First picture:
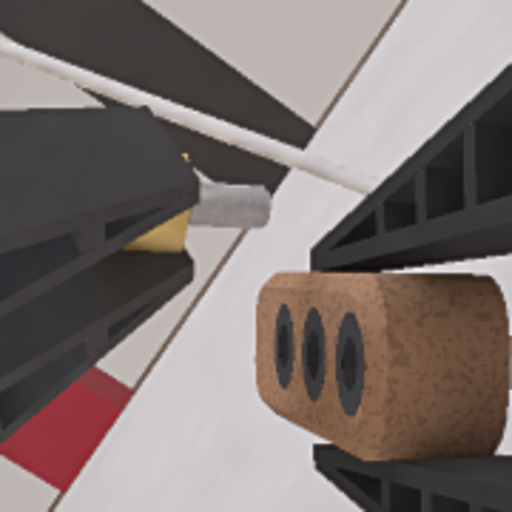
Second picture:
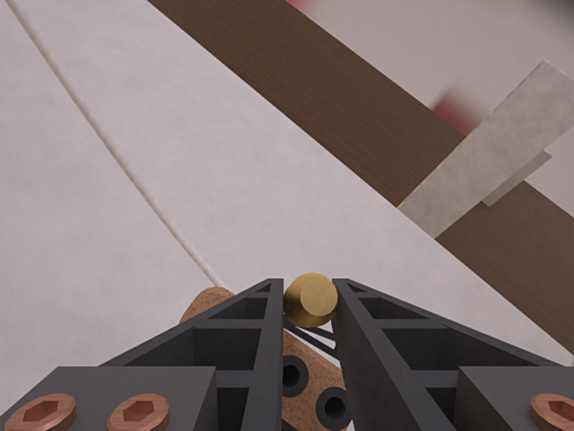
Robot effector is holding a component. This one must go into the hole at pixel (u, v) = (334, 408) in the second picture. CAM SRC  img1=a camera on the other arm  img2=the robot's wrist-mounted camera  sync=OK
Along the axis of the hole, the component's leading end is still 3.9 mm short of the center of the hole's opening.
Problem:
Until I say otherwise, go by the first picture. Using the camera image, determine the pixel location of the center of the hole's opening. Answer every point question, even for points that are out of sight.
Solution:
(349, 364)

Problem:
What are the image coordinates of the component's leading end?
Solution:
(268, 208)

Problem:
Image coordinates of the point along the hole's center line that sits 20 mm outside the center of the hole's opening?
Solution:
(170, 365)

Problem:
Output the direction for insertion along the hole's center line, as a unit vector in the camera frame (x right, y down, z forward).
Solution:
[0.98, -0.01, 0.20]

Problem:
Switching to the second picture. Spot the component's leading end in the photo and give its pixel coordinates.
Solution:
(299, 305)

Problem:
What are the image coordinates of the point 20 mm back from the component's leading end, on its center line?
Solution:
(310, 300)

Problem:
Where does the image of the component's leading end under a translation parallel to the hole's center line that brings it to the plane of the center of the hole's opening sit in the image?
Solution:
(297, 306)

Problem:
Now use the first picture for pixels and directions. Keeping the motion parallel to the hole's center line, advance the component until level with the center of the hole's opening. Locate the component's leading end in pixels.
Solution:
(297, 208)

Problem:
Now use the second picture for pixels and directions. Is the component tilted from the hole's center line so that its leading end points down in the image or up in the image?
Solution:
down

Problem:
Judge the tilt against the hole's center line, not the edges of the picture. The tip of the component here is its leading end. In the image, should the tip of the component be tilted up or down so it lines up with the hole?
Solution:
up

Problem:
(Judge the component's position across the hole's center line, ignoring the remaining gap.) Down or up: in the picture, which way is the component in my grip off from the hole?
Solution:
up

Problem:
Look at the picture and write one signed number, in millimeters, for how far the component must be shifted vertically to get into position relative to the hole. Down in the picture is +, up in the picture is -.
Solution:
+29 mm
